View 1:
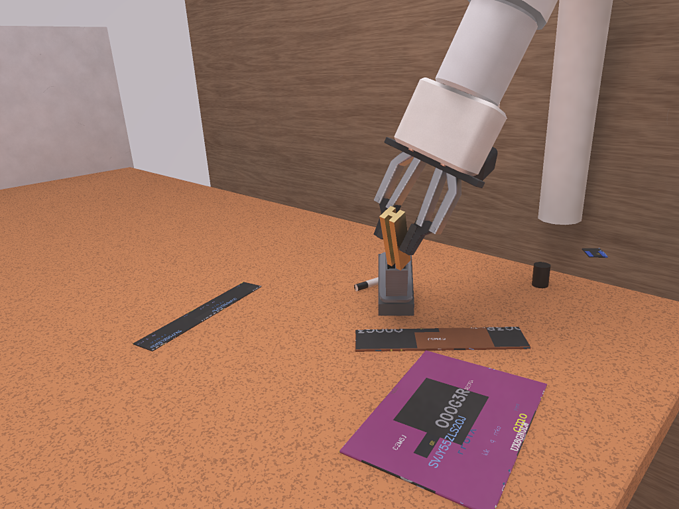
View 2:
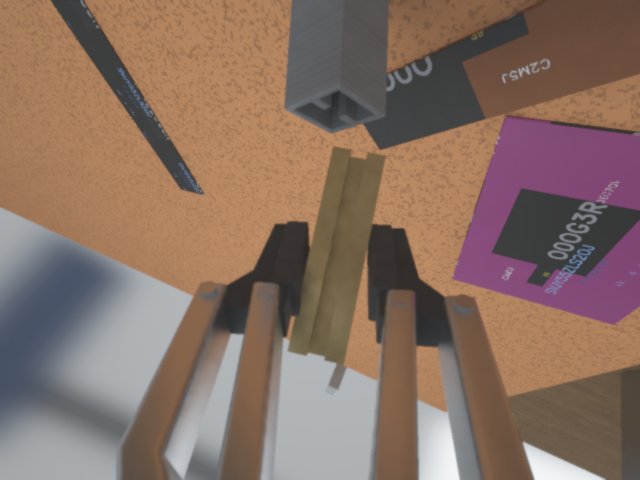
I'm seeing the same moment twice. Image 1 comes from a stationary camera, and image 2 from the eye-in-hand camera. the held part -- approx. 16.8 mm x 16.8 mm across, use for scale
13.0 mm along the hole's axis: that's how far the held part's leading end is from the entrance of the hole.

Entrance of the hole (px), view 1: [396, 261]
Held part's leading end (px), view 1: [399, 262]
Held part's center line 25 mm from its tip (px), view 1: [396, 244]
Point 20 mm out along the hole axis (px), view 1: [396, 249]
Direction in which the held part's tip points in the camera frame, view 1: [0.18, 0.70, 0.70]
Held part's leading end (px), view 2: [358, 160]
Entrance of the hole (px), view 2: [334, 113]
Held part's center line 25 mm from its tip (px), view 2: [343, 232]
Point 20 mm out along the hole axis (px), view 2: [331, 173]
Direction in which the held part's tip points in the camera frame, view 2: [0.21, -0.97, 0.14]
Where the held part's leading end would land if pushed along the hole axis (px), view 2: [360, 123]
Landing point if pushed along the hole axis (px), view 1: [398, 269]

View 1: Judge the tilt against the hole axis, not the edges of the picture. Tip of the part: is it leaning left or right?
Right.

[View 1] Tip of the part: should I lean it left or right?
Left.

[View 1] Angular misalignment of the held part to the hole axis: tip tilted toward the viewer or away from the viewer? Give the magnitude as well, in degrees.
7° toward

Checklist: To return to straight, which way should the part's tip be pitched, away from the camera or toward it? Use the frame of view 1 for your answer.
The tip should be pitched 7° away from the camera.

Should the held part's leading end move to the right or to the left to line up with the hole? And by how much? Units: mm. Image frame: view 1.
2.5 mm left

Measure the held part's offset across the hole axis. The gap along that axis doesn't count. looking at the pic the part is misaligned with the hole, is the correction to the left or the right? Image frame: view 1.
to the left

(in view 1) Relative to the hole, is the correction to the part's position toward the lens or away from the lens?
Away from the lens

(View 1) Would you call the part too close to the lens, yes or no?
Yes

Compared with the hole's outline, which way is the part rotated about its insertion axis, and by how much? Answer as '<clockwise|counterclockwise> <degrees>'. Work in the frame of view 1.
clockwise 38

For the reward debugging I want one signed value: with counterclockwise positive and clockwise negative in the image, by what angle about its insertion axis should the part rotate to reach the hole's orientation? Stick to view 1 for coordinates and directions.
38°

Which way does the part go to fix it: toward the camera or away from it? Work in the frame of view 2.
Toward the camera, 7.0 mm.

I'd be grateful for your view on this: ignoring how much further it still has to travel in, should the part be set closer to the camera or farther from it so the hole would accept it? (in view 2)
closer

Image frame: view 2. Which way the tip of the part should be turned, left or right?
It should be turned to the left.

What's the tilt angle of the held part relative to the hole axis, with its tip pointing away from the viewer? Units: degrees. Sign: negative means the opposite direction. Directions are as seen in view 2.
2

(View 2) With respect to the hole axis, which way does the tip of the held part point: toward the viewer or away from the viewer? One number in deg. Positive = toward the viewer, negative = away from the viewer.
-2
